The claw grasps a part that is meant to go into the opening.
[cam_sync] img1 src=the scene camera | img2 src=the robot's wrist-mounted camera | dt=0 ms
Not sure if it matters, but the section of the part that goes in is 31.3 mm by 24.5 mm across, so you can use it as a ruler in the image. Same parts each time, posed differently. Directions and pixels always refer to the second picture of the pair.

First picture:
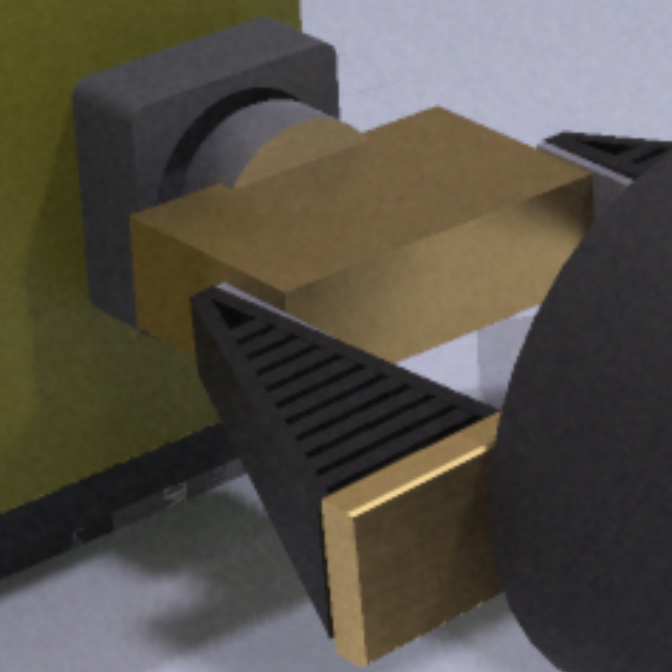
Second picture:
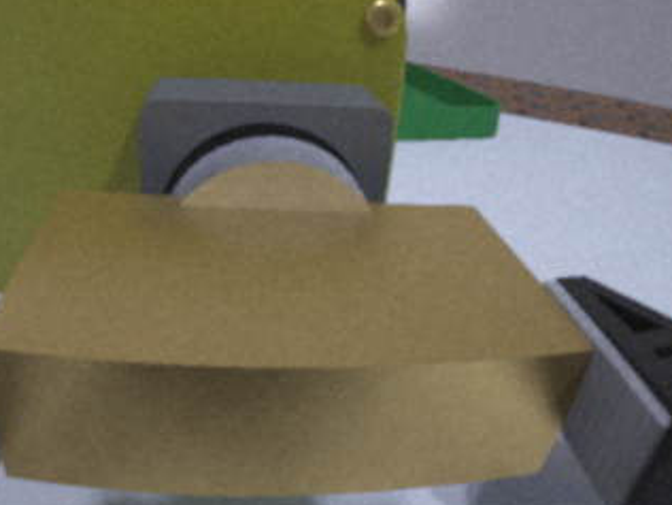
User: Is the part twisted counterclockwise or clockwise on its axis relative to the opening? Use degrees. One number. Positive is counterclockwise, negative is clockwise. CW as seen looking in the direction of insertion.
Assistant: -1
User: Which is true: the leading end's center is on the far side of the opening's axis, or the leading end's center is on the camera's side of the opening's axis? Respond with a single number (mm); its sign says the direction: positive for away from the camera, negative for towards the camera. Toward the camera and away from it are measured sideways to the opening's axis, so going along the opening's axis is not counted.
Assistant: 0.3
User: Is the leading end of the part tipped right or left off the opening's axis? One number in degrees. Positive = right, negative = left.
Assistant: 0
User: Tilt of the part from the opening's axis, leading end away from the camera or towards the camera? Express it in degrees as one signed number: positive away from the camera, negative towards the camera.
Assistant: 0
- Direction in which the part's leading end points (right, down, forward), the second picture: [-0.02, -0.32, 0.95]

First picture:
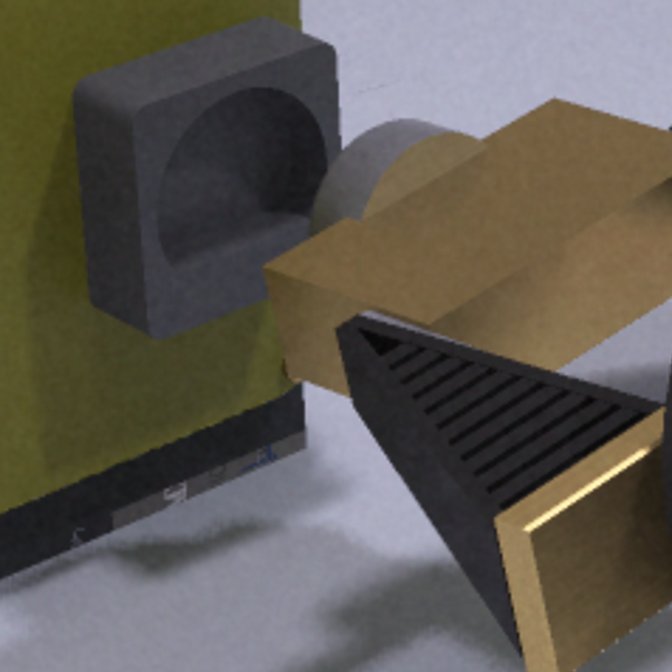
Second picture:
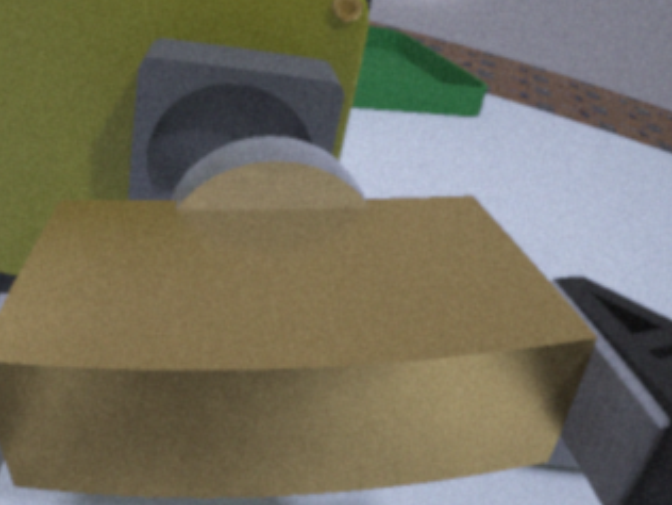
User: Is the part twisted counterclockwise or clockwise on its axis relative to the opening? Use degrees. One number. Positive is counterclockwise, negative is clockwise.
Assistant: 8
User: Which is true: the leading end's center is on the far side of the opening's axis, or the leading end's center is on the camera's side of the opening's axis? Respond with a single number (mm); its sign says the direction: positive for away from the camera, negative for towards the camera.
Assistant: -1.1
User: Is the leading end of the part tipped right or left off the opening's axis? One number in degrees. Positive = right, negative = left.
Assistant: -2
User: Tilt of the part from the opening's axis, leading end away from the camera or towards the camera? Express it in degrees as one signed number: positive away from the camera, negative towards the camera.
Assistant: 5
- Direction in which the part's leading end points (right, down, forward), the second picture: [-0.02, -0.32, 0.95]

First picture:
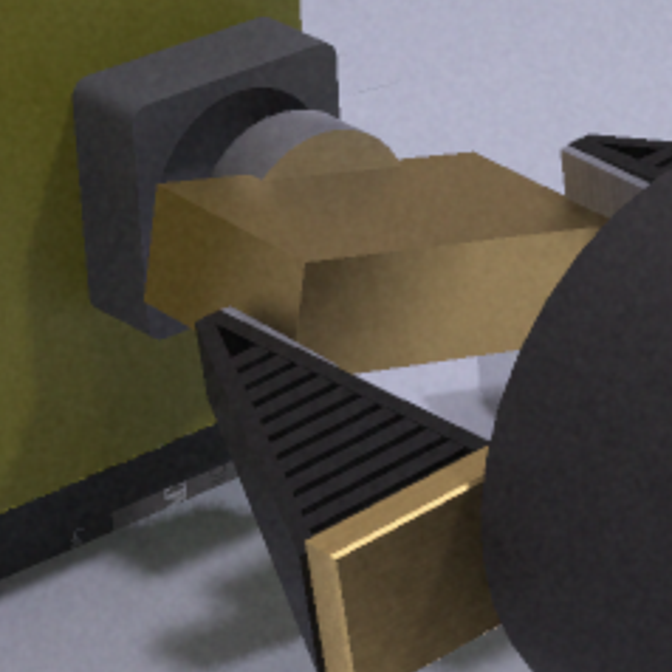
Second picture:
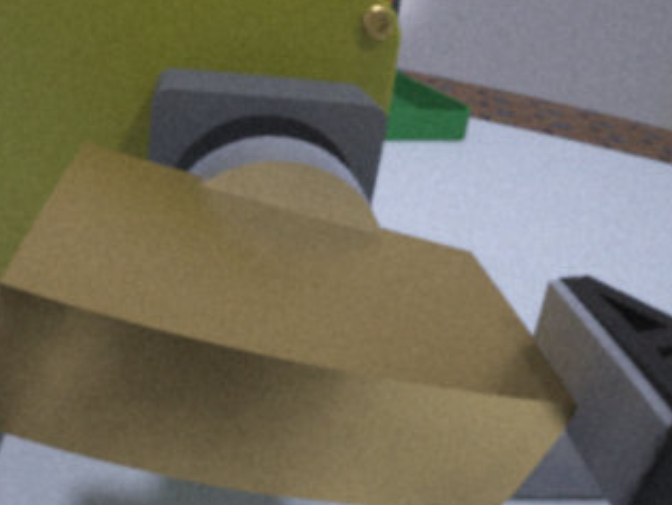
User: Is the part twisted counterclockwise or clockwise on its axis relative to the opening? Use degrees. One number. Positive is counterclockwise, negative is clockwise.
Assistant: -12
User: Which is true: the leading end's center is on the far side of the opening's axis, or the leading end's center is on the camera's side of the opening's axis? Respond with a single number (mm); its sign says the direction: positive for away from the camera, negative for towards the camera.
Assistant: -0.5
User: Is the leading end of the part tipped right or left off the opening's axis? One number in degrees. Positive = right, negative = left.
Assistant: 2
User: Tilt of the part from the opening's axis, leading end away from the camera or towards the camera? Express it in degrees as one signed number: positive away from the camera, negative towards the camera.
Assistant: 1
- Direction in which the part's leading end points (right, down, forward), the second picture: [-0.02, -0.32, 0.95]

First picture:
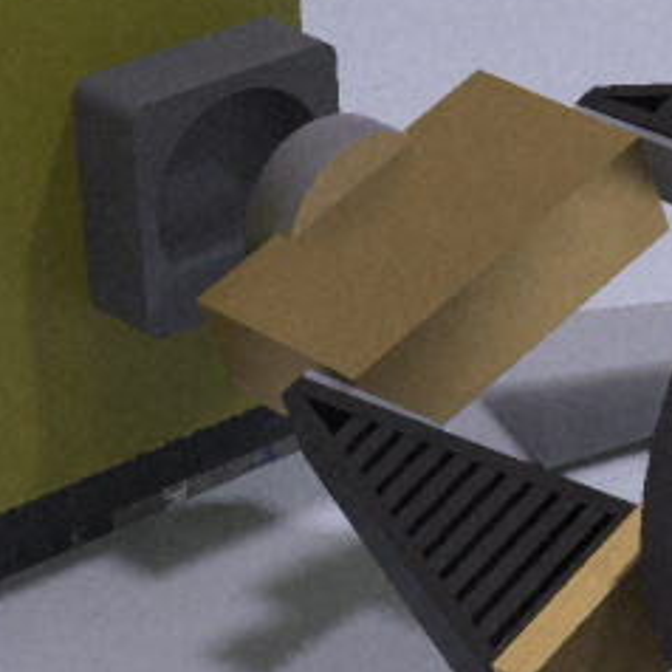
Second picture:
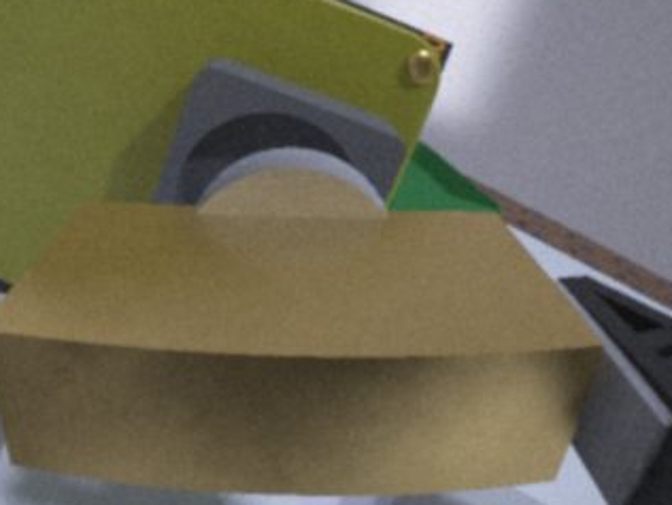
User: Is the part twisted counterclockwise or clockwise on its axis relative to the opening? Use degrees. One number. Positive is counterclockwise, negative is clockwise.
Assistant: 20
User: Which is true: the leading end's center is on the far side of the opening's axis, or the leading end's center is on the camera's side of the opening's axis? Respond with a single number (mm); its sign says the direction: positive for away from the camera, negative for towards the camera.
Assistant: 1.4
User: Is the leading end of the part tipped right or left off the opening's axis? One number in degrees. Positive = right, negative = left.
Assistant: 0
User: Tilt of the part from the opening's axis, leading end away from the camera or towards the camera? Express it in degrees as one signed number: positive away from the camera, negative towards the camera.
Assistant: 0
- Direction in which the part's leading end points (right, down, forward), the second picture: [0.09, -0.26, 0.96]
